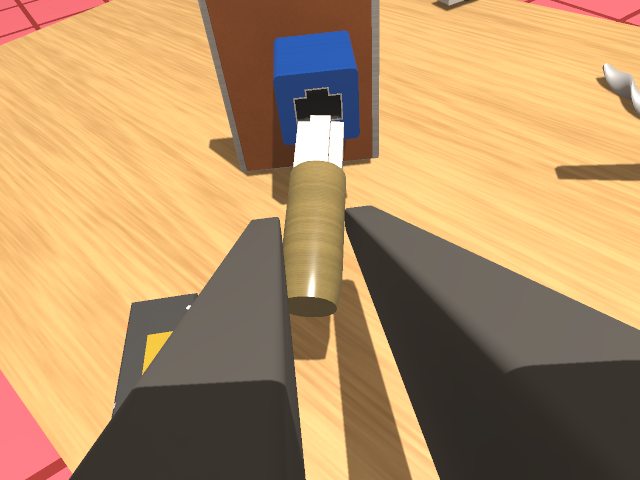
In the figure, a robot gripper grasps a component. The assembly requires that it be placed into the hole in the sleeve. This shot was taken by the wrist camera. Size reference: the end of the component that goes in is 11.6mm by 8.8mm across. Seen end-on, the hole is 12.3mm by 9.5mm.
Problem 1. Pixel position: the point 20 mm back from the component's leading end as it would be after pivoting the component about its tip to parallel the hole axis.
x=326, y=179

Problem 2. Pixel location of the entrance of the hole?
x=318, y=109

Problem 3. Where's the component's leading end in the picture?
x=321, y=129

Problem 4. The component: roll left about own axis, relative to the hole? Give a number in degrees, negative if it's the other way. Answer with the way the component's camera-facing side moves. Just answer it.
-2.1

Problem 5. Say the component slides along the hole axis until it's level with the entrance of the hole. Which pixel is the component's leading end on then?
x=319, y=108

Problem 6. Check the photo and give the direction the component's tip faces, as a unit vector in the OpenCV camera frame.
[0.06, -0.87, 0.49]

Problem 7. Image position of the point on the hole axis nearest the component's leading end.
x=320, y=130

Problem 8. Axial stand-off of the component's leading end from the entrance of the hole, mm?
10.2 mm

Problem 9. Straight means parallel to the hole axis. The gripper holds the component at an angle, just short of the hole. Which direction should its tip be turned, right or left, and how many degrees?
Left, 7.9 degrees

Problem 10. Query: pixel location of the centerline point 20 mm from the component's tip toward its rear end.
x=316, y=193

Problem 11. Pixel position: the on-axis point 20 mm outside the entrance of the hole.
x=323, y=153

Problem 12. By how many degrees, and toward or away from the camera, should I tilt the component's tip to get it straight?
13.2 degrees, away from the camera.
